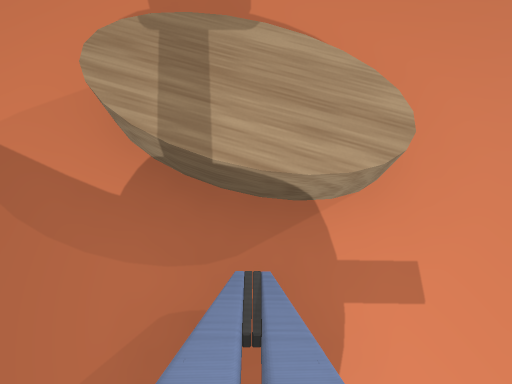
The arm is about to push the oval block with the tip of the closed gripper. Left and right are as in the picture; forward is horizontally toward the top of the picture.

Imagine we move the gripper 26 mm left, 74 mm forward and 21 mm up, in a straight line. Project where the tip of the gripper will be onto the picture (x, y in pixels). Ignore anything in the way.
(174, 39)

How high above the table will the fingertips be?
32 mm

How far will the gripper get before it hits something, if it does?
About 34 mm
